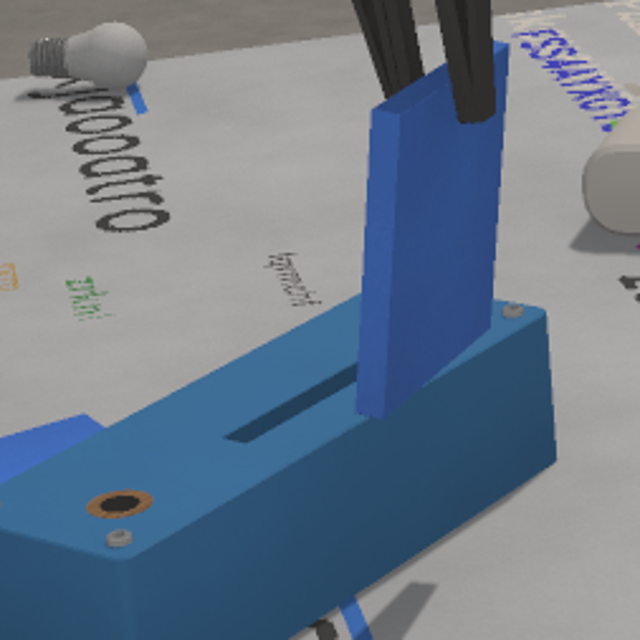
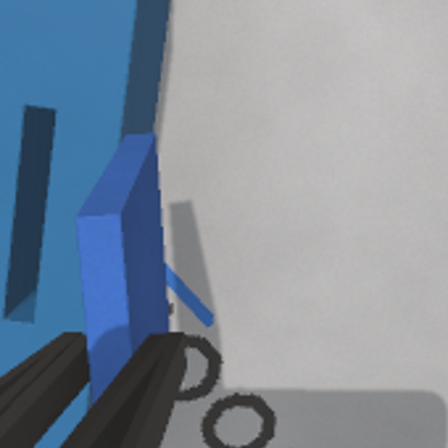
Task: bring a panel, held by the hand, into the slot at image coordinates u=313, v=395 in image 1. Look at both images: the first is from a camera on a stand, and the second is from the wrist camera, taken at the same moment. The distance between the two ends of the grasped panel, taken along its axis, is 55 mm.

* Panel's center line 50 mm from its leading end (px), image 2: (117, 363)
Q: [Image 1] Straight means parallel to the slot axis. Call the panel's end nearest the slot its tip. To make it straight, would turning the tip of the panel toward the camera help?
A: Yes
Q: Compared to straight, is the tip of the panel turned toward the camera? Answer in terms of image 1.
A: No
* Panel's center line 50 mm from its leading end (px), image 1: (441, 103)
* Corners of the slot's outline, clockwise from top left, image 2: (24, 105), (55, 110), (32, 324), (2, 320)
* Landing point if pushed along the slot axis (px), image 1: (429, 417)
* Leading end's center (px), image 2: (149, 246)
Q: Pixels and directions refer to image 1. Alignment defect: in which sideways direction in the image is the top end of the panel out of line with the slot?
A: Right
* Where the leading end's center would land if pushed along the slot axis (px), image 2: (160, 232)
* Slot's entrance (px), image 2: (28, 217)
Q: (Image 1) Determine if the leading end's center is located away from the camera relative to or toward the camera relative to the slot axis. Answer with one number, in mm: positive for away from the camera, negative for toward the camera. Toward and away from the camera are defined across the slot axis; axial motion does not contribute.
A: -15.5
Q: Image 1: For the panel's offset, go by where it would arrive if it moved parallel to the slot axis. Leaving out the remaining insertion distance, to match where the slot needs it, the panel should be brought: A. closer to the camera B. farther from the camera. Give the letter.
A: B
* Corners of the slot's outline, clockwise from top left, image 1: (220, 437), (375, 350), (400, 355), (246, 442)
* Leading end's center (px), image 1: (425, 369)
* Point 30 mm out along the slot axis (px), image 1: (298, 240)
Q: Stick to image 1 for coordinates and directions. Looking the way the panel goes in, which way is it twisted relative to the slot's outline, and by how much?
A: Counterclockwise, 11°
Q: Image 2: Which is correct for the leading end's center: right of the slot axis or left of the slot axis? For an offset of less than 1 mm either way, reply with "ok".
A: Right
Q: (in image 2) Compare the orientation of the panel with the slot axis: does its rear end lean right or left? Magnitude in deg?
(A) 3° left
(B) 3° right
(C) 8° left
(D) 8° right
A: D
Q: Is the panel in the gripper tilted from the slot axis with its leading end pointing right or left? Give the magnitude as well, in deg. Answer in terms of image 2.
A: Left, 8°
